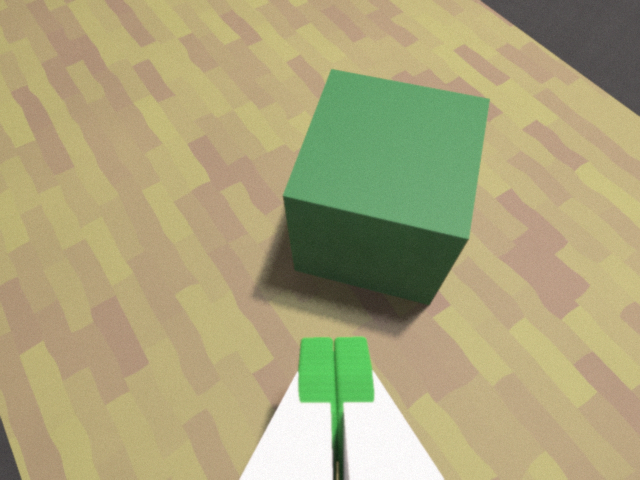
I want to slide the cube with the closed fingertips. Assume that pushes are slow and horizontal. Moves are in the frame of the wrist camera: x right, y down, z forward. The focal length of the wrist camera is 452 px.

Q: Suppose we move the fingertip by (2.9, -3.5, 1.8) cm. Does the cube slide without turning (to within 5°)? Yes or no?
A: No

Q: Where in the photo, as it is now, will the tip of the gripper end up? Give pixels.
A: (424, 239)
